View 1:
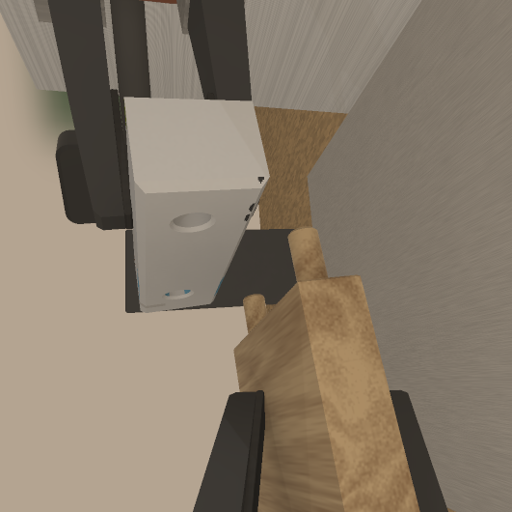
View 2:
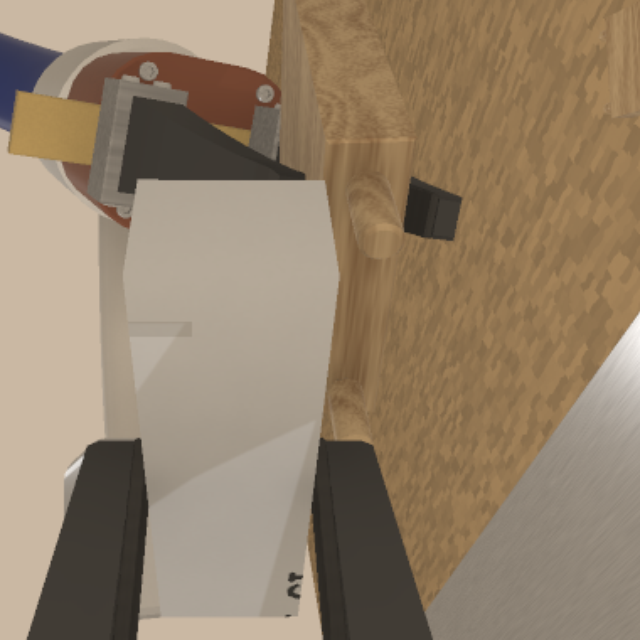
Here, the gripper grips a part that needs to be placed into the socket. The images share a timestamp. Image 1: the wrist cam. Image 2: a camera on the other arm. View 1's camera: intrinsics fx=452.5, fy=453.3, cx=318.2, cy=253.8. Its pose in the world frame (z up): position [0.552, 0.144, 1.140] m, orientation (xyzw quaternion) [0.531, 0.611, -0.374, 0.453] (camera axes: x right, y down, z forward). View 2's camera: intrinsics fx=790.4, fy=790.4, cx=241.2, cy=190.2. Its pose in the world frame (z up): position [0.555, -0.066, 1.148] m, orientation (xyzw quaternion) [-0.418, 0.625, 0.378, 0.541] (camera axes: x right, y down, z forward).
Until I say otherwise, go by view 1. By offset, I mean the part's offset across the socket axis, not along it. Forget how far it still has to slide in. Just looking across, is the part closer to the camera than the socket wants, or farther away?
farther away

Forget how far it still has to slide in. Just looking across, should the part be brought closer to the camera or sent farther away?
closer

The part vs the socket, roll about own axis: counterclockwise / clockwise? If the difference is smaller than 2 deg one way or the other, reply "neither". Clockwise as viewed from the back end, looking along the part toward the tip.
neither

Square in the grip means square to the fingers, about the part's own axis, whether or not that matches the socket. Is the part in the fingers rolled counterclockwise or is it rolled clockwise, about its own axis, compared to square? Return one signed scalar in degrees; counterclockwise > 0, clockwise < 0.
-21

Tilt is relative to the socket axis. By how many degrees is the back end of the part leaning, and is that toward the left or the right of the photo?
2°, toward the left.

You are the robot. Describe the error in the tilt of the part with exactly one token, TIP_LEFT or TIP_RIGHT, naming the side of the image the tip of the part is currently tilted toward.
TIP_RIGHT

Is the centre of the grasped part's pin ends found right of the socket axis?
yes

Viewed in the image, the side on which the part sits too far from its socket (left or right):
Right

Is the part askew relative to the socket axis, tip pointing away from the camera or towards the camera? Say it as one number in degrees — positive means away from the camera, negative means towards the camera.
1

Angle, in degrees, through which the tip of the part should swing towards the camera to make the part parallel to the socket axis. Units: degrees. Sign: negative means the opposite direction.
1
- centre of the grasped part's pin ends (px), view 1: (273,269)
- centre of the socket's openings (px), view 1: (184,265)
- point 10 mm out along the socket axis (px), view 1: (191,310)
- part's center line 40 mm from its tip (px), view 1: (307,452)
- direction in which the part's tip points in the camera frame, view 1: [-0.21, -0.92, 0.32]
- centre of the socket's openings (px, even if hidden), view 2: (222,383)
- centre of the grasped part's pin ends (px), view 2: (367,359)
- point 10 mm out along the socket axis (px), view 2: (223,328)
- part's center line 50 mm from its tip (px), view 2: (323,152)
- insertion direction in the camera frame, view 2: [0.01, 0.62, -0.79]
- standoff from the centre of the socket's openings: 2.7 mm
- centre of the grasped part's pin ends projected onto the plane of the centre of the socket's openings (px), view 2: (369,374)
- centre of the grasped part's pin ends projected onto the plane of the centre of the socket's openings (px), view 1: (271,259)

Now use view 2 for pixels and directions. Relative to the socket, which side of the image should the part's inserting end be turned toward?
Left

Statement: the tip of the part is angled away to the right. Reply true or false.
true
